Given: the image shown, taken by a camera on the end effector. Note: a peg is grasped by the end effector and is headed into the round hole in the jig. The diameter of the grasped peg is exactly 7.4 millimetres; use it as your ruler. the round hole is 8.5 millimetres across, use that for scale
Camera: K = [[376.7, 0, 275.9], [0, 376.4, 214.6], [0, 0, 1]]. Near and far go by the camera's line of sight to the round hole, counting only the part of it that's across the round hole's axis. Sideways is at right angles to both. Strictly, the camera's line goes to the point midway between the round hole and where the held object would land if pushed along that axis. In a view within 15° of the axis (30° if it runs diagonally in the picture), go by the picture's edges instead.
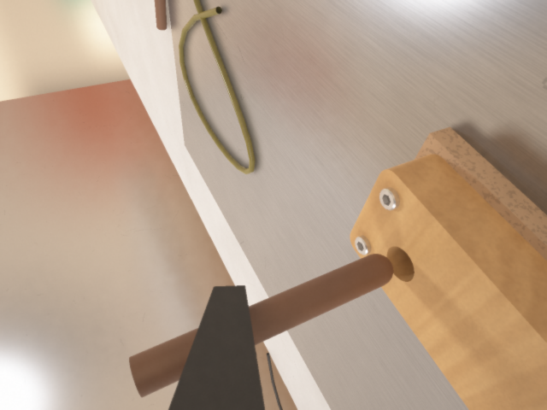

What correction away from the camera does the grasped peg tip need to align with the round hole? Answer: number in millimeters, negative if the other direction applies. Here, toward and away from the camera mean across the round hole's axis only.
-1
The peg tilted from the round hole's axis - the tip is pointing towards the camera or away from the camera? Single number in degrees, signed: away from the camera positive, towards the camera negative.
-3
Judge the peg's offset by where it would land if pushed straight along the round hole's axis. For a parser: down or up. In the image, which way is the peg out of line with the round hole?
up
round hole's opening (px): (400, 264)
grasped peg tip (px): (389, 264)
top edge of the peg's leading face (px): (385, 257)
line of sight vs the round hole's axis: 55°
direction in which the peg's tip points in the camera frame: [0.90, -0.32, 0.31]
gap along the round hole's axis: 2 mm
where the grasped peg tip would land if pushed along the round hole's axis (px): (396, 260)
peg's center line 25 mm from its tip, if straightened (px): (293, 308)
